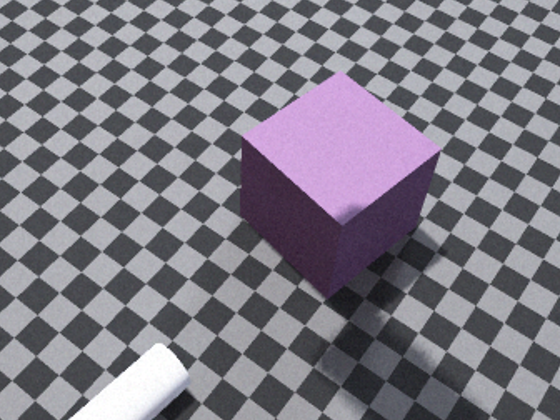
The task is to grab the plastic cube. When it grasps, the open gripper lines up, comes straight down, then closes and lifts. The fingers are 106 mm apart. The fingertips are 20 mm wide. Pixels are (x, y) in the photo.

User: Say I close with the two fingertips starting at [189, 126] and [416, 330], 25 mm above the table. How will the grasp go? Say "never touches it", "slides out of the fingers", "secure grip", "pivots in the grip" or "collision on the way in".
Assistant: secure grip
